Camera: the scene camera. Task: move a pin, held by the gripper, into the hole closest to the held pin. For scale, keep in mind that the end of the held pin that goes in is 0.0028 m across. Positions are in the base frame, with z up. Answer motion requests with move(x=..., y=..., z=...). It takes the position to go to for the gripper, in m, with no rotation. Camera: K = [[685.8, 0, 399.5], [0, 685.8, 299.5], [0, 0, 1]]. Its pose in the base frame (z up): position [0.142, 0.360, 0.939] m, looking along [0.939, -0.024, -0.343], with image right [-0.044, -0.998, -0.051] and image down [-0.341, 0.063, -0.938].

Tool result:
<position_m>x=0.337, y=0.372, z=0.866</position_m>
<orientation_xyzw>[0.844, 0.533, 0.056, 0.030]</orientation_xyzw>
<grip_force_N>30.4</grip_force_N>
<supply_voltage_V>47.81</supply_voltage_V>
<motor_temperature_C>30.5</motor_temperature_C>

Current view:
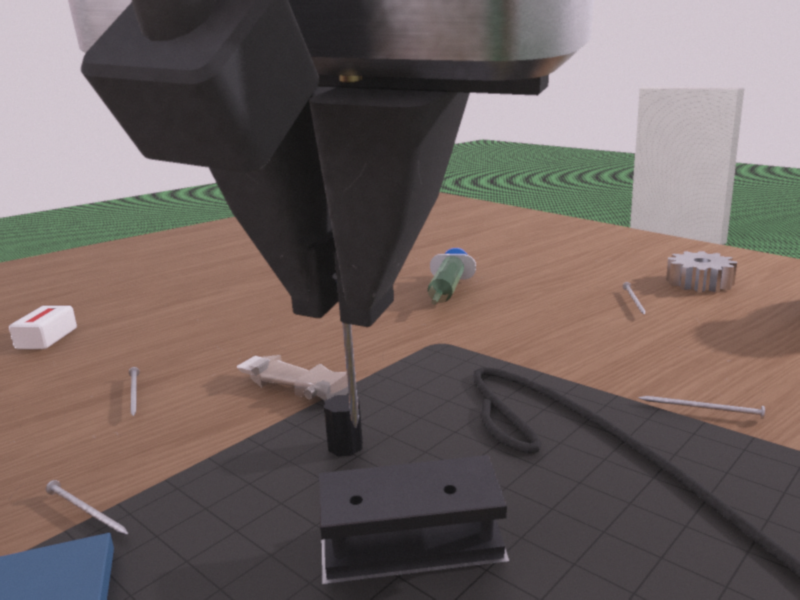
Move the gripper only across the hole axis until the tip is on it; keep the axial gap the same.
move(x=0.333, y=0.374, z=0.866)
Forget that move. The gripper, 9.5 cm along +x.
move(x=0.432, y=0.372, z=0.866)
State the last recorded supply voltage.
47.81 V
